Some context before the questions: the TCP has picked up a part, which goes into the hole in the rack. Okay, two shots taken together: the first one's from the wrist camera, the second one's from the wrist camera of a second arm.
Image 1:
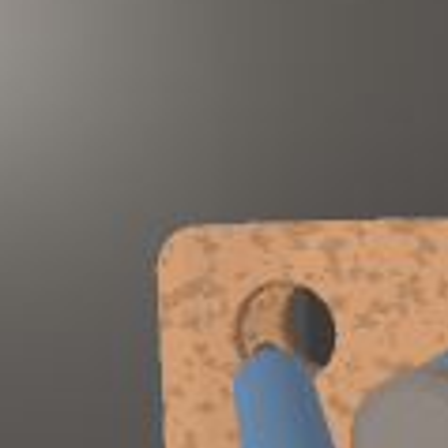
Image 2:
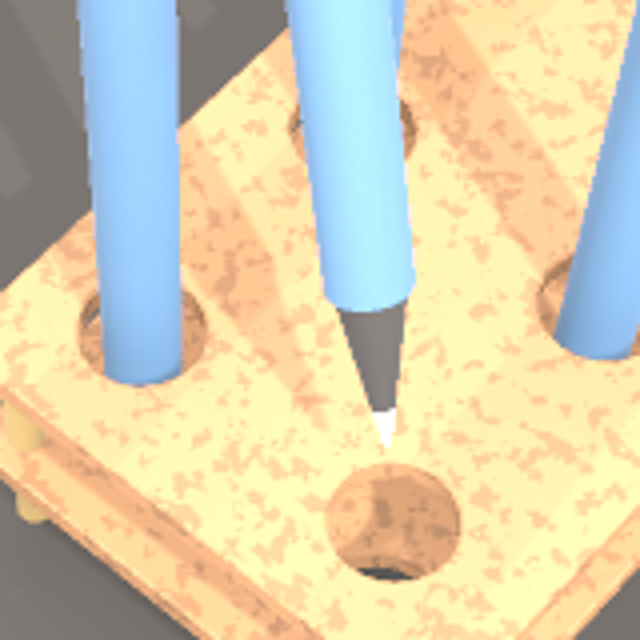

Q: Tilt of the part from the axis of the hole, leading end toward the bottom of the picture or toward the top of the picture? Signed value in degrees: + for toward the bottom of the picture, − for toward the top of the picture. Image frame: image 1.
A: -16

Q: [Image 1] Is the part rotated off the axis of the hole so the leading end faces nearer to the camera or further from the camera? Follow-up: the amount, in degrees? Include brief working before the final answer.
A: Leading end at (263, 340)
30 mm back along its center line: (278, 413)
If it were straight, that would be at (176, 364)
The difference has a component of 77.1 px nearer to the camera
At about 8.38 px/mm, that's 77.1 / 8.38 = 9.2 mm
Its back end leans asin(9.2 / 30) = 18° that way, so its leading end points further from the camera
Final answer: 18 degrees further

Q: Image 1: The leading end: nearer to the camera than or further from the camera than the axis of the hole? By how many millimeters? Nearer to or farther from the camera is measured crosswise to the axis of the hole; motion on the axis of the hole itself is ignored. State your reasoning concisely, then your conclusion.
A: Image 1: leading end at (263, 340), hole at (283, 334)
Image 2: leading end at (387, 442), hole at (393, 519)
Let g be the gap along the axis, d the offset away from image 1's camera, and s the offset downward in image 1
s ≈ 0.1 mm
In image 1 it looks 2.9 mm out along the axis: 0.32 g + 0.95 d = 2.9
In image 2 it looks 8.1 mm out along the axis: 0.48 g - 0.27 d + 0.83 s = 8.1
Solving: g = 15.5 mm, d = -2.2 mm
Final answer: 2.2 mm nearer
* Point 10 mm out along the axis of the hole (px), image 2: (400, 476)
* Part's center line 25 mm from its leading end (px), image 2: (365, 245)
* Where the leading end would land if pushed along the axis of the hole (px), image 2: (377, 511)
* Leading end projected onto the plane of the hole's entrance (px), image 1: (297, 331)

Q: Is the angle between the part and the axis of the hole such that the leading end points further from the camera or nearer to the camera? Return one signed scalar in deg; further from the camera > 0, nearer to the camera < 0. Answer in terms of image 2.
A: -22

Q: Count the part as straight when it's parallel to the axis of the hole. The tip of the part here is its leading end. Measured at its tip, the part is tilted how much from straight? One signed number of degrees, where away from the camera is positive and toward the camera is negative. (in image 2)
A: -22°
